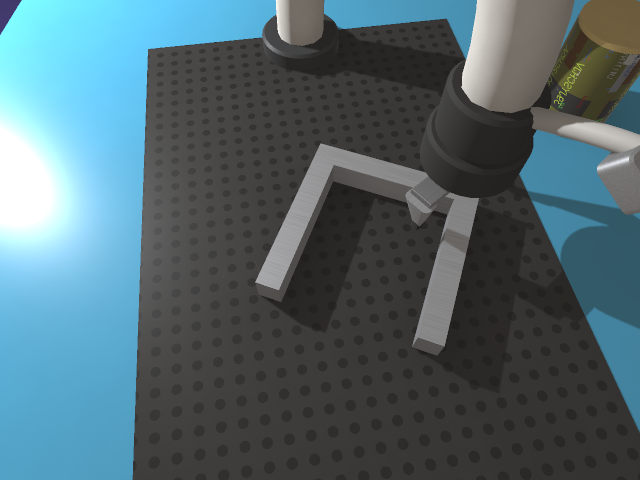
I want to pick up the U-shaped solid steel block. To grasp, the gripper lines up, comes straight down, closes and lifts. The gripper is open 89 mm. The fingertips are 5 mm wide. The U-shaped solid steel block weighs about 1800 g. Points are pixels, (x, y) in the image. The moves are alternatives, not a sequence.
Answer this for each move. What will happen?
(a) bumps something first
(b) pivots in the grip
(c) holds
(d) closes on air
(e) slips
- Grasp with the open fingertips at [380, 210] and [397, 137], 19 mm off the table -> e
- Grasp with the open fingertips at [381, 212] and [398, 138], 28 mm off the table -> d
